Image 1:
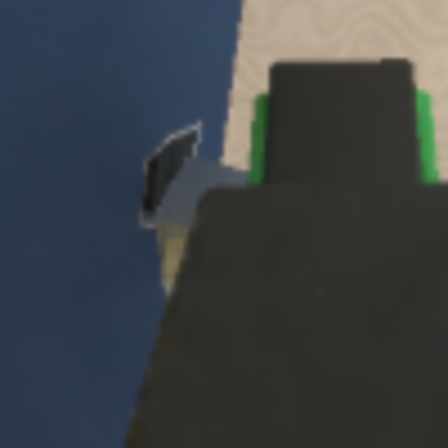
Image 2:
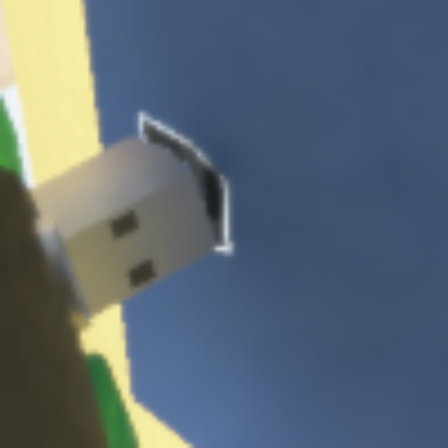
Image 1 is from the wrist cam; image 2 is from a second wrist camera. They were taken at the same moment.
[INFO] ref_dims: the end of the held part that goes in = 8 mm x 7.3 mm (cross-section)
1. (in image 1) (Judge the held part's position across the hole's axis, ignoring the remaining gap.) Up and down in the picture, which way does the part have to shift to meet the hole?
Up
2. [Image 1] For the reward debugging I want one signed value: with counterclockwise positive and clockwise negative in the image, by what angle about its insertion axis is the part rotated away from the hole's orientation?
21°
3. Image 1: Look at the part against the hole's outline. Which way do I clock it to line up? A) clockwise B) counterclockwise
A
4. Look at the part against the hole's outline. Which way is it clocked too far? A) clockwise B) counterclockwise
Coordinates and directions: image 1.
B
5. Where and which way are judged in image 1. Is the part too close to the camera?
Yes.
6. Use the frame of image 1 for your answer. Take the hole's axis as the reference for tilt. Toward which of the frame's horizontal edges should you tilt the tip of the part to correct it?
Toward the top edge
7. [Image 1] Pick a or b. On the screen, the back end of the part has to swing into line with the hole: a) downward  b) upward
a
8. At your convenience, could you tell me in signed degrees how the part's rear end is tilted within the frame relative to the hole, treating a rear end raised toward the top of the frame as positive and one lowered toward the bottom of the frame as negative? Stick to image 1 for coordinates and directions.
+6°
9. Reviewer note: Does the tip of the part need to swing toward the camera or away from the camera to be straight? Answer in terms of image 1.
The tip needs to swing 6° away from the camera.
